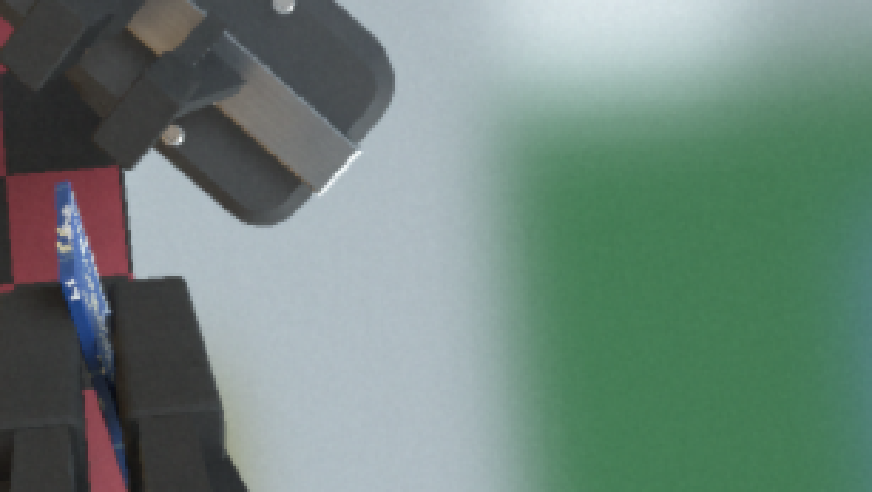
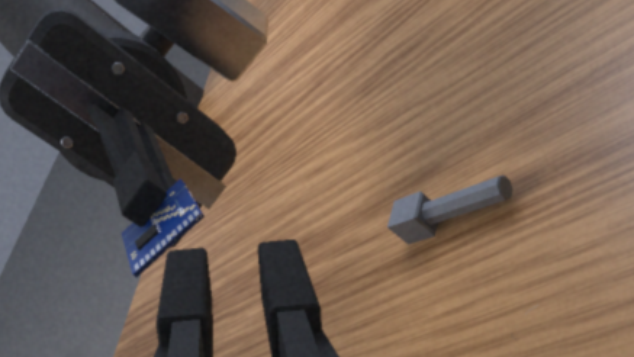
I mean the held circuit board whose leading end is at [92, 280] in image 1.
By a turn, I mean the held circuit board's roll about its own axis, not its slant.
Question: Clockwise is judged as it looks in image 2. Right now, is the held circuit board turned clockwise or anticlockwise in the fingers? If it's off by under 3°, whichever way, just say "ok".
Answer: clockwise
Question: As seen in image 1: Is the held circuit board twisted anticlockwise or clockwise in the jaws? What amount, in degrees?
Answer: anticlockwise, 11°
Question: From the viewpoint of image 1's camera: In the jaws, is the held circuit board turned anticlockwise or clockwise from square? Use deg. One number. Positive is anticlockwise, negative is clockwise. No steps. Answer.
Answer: +11
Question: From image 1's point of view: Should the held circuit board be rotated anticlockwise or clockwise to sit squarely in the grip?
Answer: clockwise
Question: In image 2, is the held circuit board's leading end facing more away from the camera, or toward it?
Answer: toward
